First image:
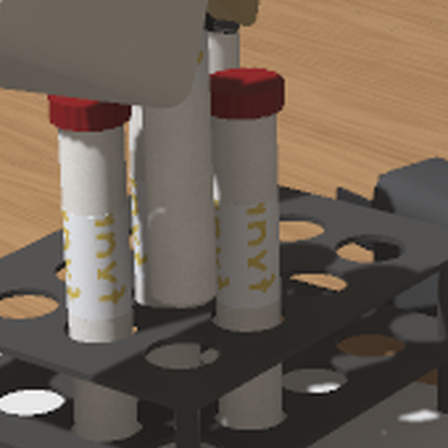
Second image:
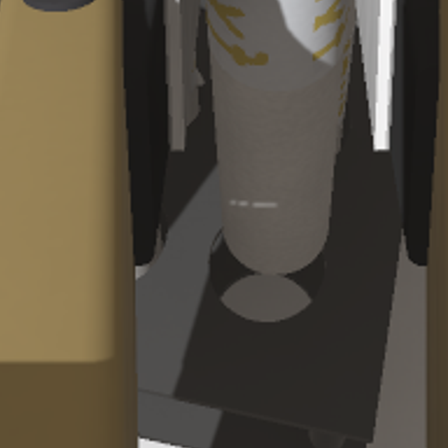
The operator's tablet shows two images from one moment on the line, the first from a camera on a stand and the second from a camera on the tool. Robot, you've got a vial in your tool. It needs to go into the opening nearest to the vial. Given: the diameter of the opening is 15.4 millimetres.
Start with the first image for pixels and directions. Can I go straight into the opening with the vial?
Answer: Yes. It's lined up and straight, so guide it straight in.
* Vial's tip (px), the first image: (184, 295)
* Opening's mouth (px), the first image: (182, 352)
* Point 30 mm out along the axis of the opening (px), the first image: (177, 212)
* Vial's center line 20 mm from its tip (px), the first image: (180, 201)
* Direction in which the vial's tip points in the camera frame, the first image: [0.07, 0.90, 0.44]
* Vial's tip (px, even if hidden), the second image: (275, 225)
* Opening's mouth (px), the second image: (266, 262)
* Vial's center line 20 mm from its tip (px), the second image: (276, 150)
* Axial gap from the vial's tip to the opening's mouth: 12.6 mm
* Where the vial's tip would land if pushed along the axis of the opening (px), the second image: (274, 264)
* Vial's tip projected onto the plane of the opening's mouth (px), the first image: (186, 353)
